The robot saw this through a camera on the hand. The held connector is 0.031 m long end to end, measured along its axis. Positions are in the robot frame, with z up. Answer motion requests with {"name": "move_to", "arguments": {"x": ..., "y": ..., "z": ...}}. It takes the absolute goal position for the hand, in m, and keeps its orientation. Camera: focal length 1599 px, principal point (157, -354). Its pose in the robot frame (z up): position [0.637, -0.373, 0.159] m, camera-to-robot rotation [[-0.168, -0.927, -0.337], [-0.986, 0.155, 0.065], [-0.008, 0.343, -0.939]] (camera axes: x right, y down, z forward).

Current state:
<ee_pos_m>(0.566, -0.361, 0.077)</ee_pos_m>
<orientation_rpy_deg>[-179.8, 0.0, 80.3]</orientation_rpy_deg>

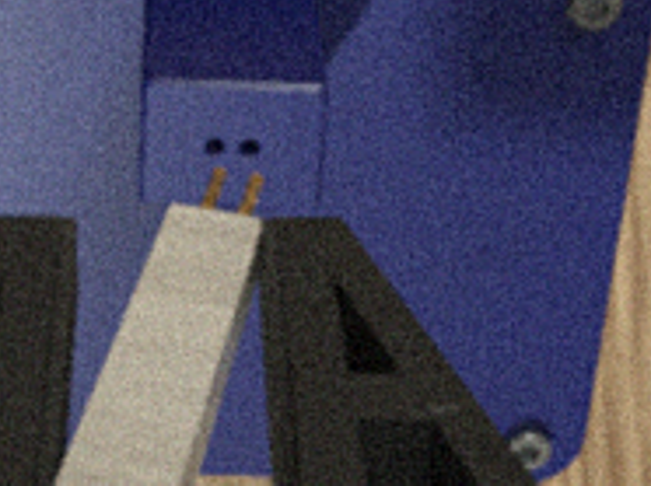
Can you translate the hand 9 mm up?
{"name": "move_to", "arguments": {"x": 0.566, "y": -0.361, "z": 0.086}}
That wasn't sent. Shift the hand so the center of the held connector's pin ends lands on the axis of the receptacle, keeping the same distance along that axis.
{"name": "move_to", "arguments": {"x": 0.563, "y": -0.360, "z": 0.077}}
